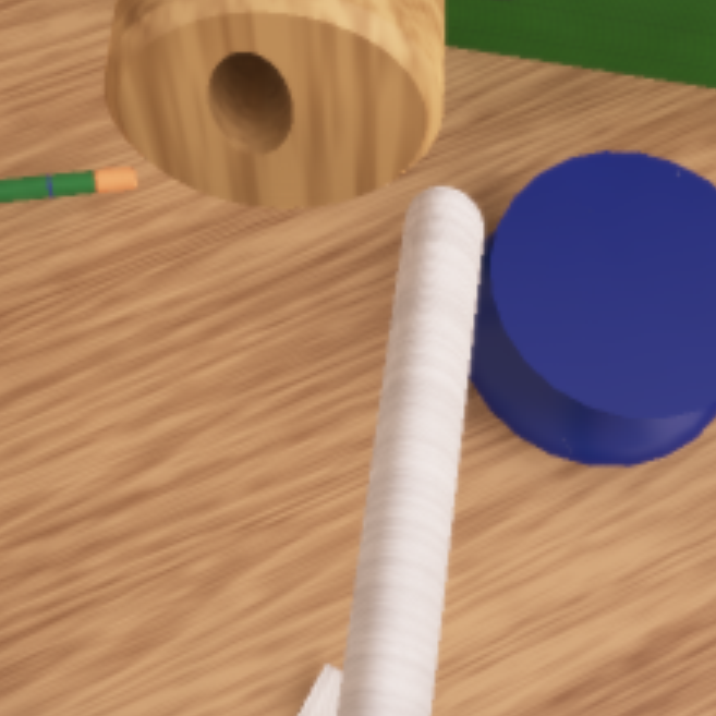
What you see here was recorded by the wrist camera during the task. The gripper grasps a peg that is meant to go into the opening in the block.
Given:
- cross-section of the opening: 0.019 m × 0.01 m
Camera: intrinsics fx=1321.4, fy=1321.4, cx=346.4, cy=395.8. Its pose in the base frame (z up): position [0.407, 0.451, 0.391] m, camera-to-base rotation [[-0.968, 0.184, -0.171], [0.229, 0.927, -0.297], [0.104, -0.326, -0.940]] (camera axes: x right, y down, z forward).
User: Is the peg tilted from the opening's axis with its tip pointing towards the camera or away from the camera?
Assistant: Towards
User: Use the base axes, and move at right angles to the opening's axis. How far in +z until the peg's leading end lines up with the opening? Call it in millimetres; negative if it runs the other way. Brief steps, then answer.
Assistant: Move right ≈ -23.7 mm, along [-0.96, 0.27, 0.08]
Move away from the camera ≈ -7.4 mm, along [-0.04, 0.14, -0.99]
z: -23.7 × 0.08 + -7.4 × -0.99 = 5.4 mm
So: 5.4
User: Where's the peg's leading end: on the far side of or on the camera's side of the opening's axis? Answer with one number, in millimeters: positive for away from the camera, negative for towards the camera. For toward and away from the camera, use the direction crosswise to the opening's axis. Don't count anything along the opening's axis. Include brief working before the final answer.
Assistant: Tip at [444, 229], opening at [250, 106]
Gap along the axis ≈ 11.0 mm
Pushed straight in, it lands at [445, 154]
Its miss has a component of 38.4 px away from the camera
Scale that way ≈ 5.17 px/mm
Offset = 38.4 / 5.17 = 7.4 mm
So: 7.4
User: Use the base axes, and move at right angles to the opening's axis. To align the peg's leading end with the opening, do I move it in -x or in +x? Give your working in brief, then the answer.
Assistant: Move right ≈ -23.7 mm, along [-0.96, 0.27, 0.08]
Move away from the camera ≈ -7.4 mm, along [-0.04, 0.14, -0.99]
x: -23.7 × -0.96 + -7.4 × -0.04 = 23.0 mm
So: +x
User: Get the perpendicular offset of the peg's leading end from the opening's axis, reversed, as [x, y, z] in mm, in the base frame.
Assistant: [23.1, -7.5, 5.4]
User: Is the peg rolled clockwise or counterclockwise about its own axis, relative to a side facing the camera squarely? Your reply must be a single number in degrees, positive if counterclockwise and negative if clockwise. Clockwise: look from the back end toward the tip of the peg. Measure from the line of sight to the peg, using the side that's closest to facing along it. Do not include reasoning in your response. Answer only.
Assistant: 4
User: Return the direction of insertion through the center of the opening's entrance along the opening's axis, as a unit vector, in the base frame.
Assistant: [-0.28, -0.95, -0.12]
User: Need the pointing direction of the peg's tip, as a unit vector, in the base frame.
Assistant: [-0.37, -0.93, -0.06]
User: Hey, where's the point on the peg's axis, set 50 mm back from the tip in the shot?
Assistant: [393, 639]
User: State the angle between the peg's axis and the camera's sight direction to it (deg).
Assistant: 59°
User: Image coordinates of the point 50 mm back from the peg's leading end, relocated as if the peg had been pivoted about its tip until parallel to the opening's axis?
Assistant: [440, 637]
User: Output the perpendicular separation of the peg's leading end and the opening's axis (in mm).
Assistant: 24.8 mm
